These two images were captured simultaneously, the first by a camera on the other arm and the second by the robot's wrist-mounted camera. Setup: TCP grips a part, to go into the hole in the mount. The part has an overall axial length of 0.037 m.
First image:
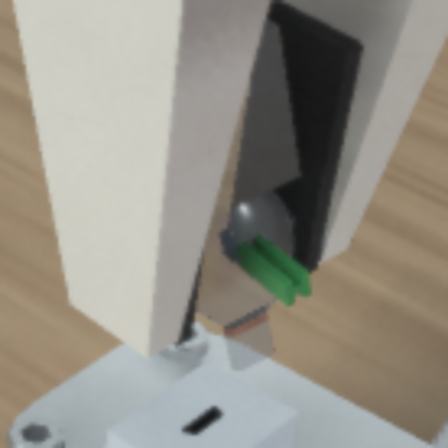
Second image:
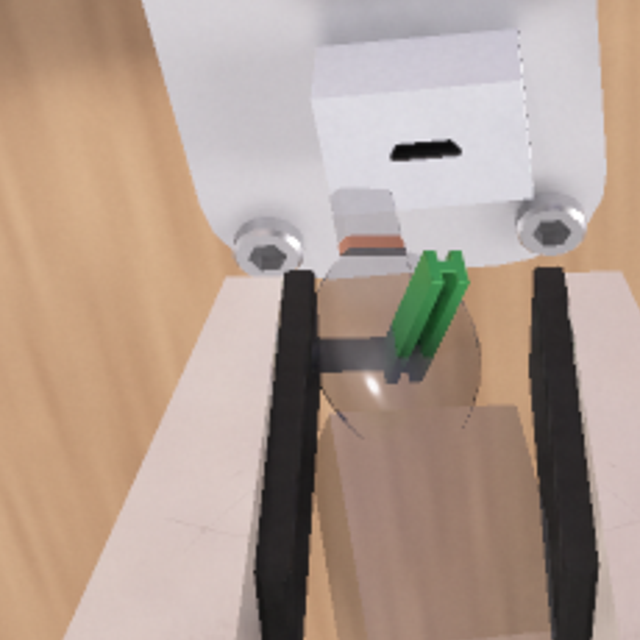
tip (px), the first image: [254, 360]
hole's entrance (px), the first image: [203, 421]
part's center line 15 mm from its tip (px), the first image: [233, 244]
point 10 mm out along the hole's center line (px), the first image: [214, 348]
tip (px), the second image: [362, 192]
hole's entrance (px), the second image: [425, 150]
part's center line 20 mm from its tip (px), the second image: [410, 419]
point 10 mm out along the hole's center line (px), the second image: [424, 234]
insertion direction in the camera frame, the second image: [-0.02, -0.59, 0.81]
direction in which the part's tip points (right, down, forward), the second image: [-0.22, -0.71, 0.67]
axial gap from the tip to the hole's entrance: 7.1 mm
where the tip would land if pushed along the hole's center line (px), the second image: [366, 134]
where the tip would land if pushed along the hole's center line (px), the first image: [246, 411]
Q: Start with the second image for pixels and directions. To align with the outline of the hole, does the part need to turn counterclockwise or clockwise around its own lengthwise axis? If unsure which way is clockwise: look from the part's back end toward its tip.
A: counterclockwise
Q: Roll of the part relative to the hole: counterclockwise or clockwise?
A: clockwise
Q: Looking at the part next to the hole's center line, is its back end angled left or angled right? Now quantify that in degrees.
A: 12.0 degrees right
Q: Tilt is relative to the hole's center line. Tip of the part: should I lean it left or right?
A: Right.
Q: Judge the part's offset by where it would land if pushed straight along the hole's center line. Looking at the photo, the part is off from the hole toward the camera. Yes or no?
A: Yes
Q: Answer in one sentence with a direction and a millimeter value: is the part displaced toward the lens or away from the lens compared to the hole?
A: It is displaced 1.5 mm toward the lens.
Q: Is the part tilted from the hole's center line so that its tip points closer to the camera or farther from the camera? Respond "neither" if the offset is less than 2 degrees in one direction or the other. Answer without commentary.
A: closer
